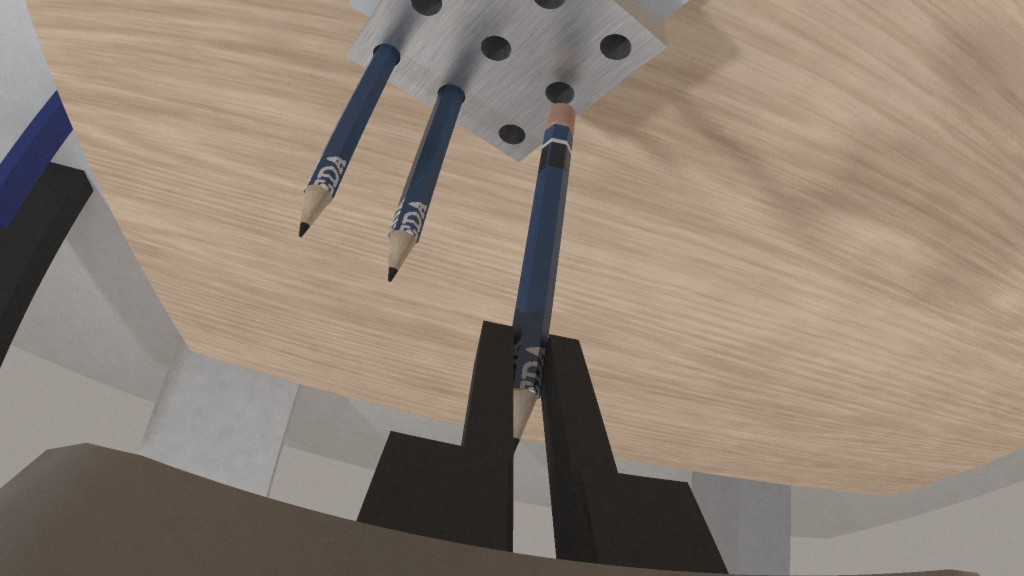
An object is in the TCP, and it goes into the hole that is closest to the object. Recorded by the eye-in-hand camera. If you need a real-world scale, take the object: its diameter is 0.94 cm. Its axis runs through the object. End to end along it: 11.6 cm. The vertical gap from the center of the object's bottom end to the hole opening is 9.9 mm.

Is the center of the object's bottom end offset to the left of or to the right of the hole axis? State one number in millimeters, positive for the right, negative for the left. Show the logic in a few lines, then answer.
Leading end at (562, 111), hole at (559, 93)
Gap along the axis ≈ 9.9 mm
Pushed straight in, it lands at (564, 93)
Its miss has a component of 4.8 px to the right
Scale that way ≈ 2.86 px/mm
Offset = 4.8 / 2.86 = 1.7 mm
Answer: 1.7
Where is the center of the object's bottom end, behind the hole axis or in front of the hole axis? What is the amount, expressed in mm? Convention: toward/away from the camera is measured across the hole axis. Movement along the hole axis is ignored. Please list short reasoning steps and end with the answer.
Leading end at (562, 111), hole at (559, 93)
Gap along the axis ≈ 9.9 mm
Pushed straight in, it lands at (564, 93)
Its miss has a component of 0.2 px toward the viewer
Scale that way ≈ 2.2 px/mm
Offset = 0.2 / 2.2 = 0.1 mm
Answer: 0.1 mm in front
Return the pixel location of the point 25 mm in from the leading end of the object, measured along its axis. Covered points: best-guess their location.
(554, 163)
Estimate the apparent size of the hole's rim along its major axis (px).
30
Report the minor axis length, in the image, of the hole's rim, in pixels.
23
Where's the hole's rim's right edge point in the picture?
(574, 95)
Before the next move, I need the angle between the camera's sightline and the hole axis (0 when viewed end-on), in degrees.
38
